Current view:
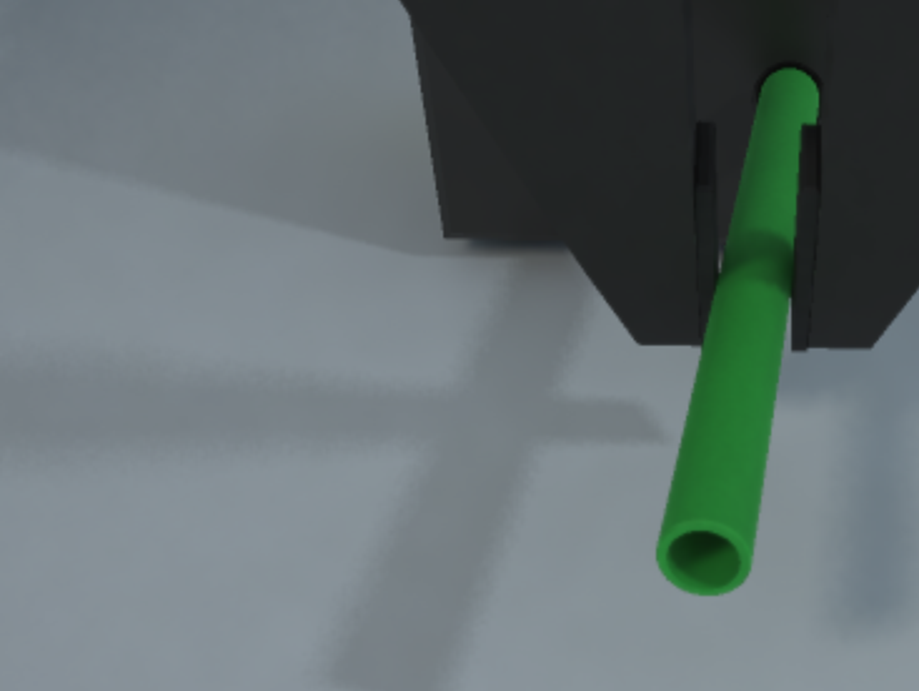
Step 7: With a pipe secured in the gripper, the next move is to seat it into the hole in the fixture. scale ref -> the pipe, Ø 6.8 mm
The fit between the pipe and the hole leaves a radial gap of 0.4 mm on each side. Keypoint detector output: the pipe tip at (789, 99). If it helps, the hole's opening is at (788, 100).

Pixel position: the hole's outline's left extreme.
(756, 101)

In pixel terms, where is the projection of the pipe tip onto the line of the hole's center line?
(789, 108)

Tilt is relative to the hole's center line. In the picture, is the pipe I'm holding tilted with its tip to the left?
No

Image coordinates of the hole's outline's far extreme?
(789, 133)

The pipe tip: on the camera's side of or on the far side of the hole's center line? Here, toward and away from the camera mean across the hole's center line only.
camera's side

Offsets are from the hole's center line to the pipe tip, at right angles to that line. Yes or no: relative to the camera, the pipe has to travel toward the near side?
No

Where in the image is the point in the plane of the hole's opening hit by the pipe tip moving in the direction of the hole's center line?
(789, 91)

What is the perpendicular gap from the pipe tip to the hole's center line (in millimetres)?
1.0 mm
